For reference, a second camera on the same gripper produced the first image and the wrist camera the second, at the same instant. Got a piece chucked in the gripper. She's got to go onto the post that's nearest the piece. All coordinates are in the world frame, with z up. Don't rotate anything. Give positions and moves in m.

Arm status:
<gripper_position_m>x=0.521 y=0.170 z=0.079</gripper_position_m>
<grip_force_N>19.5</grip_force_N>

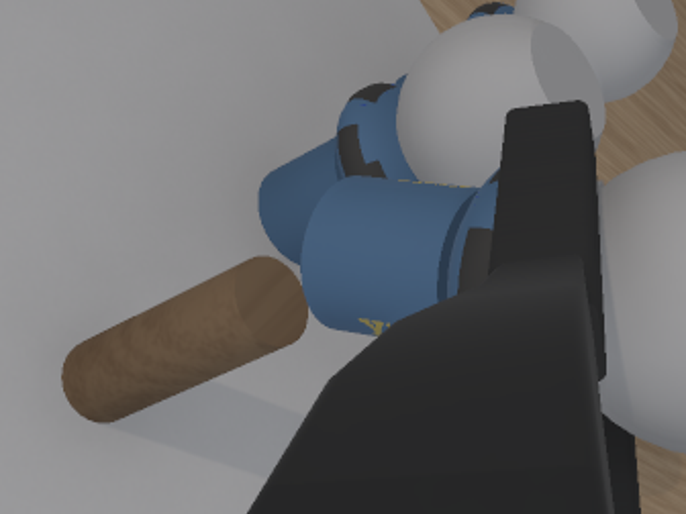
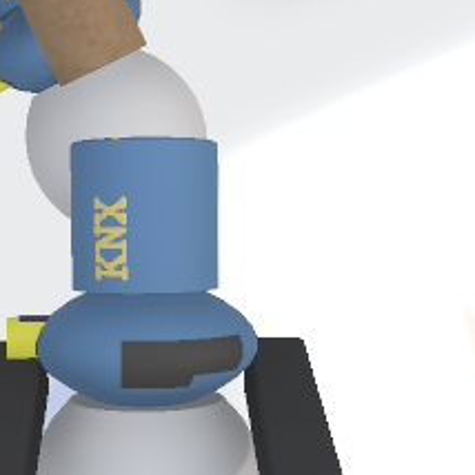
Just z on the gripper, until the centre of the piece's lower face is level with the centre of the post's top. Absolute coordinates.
x=0.521 y=0.170 z=0.069
